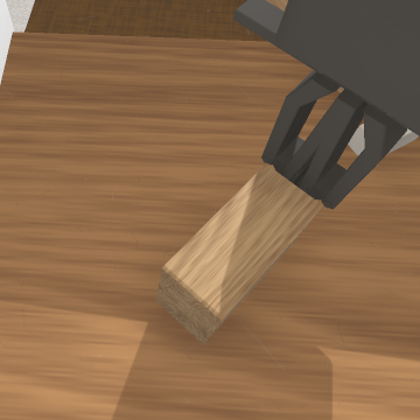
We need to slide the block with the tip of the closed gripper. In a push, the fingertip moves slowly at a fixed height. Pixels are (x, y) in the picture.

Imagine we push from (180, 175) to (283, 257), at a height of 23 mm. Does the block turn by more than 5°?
Yes.
